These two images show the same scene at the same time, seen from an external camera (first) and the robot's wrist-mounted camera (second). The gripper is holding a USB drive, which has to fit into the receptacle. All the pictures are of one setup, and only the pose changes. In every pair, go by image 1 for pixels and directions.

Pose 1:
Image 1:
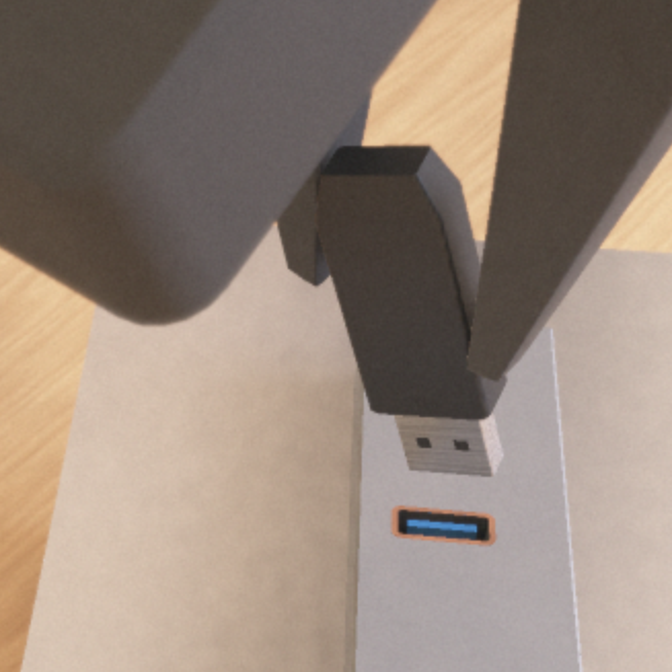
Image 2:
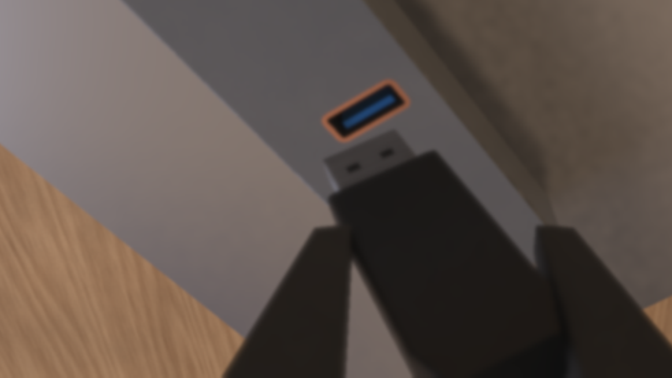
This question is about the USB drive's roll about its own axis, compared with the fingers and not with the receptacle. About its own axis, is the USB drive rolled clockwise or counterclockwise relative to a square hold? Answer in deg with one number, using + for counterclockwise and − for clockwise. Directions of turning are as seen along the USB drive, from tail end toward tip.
16
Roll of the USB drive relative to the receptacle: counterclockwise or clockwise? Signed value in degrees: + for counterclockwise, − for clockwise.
-20
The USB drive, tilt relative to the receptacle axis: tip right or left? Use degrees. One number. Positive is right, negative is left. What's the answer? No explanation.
18

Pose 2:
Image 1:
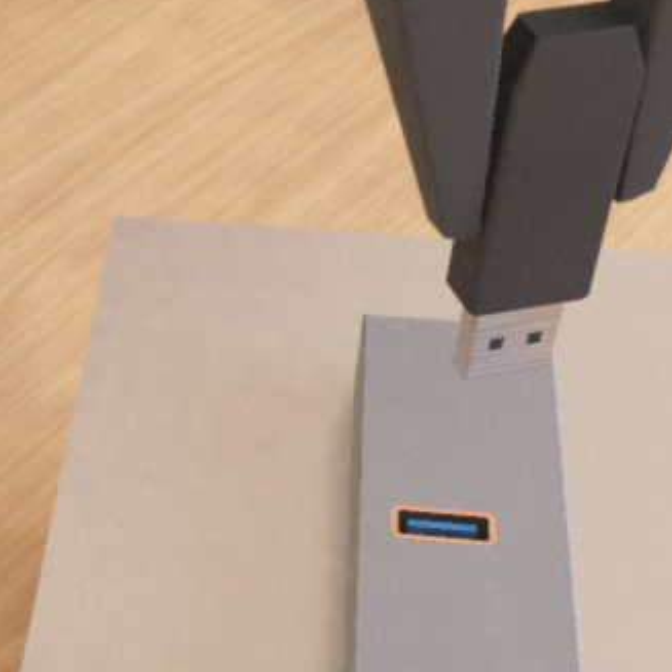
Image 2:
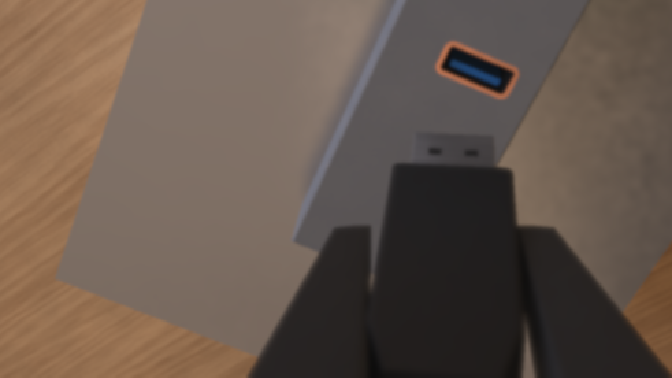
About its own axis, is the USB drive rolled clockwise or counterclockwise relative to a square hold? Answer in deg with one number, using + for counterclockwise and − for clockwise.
0
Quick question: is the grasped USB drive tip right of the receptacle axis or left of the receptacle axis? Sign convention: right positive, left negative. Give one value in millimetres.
3.4
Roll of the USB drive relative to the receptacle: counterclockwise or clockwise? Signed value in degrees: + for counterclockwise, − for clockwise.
23
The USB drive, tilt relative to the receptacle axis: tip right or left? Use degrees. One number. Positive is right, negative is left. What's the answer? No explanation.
-1
